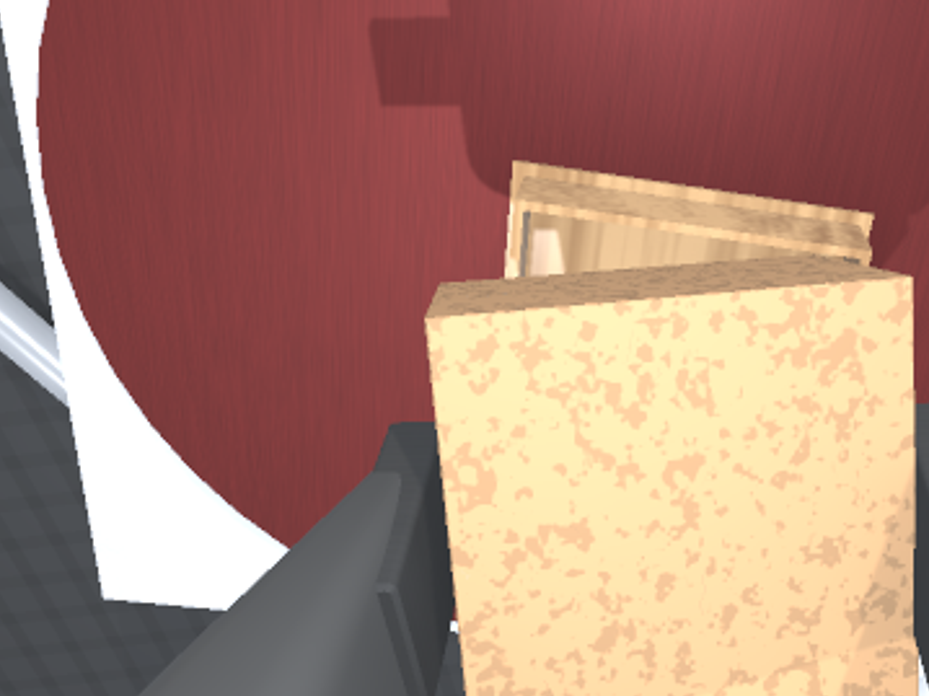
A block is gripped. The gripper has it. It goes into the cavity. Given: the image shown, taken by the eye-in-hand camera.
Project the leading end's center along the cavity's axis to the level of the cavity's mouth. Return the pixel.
(651, 325)
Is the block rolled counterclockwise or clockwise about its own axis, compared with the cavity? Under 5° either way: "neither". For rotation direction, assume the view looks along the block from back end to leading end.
counterclockwise
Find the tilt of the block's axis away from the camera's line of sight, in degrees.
19°
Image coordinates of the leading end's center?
(647, 449)
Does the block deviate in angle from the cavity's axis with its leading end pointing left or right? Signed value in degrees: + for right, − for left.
-11
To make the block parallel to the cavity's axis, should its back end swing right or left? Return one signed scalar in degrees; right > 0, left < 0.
-11
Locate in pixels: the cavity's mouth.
(670, 380)
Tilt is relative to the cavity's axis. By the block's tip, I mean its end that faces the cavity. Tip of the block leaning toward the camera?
No
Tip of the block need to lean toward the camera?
Yes
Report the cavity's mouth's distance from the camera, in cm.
15.6 cm
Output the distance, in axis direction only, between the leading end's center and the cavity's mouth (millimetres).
34.8 mm
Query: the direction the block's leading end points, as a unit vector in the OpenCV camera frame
[-0.23, -0.16, 0.96]
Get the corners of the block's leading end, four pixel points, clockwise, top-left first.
(439, 283), (813, 253), (824, 591), (478, 647)
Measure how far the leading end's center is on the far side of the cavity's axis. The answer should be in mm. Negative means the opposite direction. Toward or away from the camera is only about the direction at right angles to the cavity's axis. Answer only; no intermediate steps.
-10.4
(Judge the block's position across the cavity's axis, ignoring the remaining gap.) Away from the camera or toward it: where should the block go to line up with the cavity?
Away from it
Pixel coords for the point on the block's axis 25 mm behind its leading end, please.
(687, 517)
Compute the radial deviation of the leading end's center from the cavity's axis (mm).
10.9 mm
